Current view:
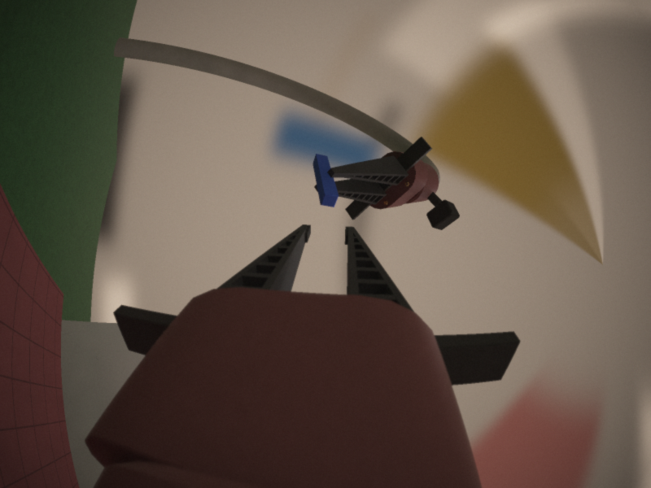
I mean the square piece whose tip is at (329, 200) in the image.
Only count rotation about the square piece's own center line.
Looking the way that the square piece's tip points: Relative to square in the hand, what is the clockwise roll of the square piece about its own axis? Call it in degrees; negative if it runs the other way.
19
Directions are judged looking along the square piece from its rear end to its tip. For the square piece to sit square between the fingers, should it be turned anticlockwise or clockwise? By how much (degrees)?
19 degrees anticlockwise
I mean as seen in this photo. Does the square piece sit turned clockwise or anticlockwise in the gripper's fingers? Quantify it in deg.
19 degrees anticlockwise
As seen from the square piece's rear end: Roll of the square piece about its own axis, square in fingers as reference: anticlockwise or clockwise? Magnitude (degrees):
19 degrees clockwise
